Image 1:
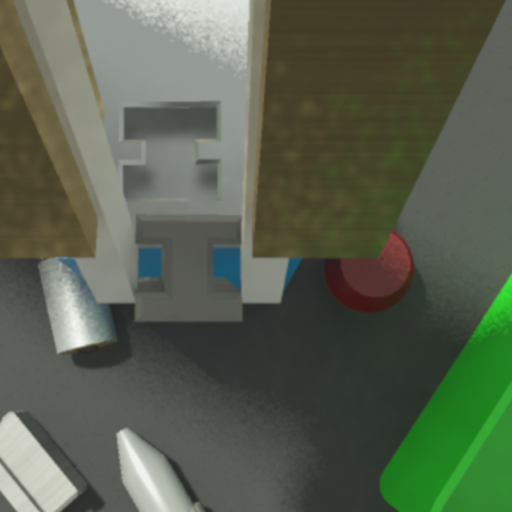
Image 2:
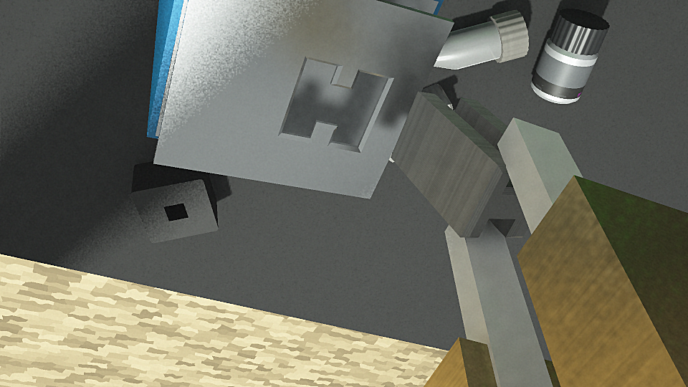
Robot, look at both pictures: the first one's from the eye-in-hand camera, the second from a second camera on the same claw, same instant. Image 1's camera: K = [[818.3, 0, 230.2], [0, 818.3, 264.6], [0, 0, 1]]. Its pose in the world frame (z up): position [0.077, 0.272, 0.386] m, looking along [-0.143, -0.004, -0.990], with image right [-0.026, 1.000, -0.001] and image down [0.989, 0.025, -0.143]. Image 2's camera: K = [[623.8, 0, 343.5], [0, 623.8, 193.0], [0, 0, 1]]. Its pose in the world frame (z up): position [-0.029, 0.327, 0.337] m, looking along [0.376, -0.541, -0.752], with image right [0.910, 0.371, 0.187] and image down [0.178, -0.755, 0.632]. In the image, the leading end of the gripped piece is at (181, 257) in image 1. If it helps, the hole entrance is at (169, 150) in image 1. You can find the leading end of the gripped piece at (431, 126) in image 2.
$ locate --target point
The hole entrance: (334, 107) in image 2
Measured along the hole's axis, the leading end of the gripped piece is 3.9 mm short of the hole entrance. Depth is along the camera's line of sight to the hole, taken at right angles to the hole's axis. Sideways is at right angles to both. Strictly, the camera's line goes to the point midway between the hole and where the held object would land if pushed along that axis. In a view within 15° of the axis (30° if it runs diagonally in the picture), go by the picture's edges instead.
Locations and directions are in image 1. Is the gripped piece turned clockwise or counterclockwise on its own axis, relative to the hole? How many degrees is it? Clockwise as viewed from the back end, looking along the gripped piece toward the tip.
Clockwise, 1°

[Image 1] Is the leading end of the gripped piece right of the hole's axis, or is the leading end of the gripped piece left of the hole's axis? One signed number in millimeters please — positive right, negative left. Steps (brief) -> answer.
Tip at (181, 257), hole at (169, 150)
Gap along the axis ≈ 3.9 mm
Pushed straight in, it lands at (182, 260)
Its miss has a component of 13.2 px right
Scale that way ≈ 4.4 px/mm
Offset = 13.2 / 4.4 = 3.0 mm
Answer: 3.0

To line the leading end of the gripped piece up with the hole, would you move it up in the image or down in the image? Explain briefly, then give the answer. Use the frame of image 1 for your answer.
Tip at (181, 257), hole at (169, 150)
Gap along the axis ≈ 3.9 mm
Pushed straight in, it lands at (182, 260)
Its miss has a component of 109.3 px down in the image
Scale that way ≈ 4.31 px/mm
Offset = 109.3 / 4.31 = 25.4 mm
Answer: Up

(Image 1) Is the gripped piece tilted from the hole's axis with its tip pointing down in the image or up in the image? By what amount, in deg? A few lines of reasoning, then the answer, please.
Tip at (181, 257)
30 mm back along its center line: (187, 266)
If it were straight, that would be at (171, 232)
The difference has a component of 32.8 px down in the image
At about 5.36 px/mm, that's 32.8 / 5.36 = 6.1 mm
Its back end leans asin(6.1 / 30) = 12° that way, so its tip points up in the image
Answer: Up, 12°

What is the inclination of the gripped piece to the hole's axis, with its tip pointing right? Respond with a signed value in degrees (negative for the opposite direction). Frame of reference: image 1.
-6

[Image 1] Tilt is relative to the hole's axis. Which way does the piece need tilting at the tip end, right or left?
Right
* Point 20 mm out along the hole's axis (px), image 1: (162, 123)
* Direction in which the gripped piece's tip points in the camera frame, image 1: [-0.10, -0.06, 0.99]
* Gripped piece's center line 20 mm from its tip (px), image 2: (473, 167)
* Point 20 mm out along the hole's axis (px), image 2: (350, 153)
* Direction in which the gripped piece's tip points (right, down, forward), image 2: [-0.41, -0.57, 0.72]
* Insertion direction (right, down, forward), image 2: [-0.19, -0.63, 0.75]
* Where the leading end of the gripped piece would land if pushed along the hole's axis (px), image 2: (426, 118)

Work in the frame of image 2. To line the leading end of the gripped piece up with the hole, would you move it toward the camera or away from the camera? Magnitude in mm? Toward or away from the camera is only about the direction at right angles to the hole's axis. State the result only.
Toward, 15.0 mm

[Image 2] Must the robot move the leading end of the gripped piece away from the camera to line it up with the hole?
No
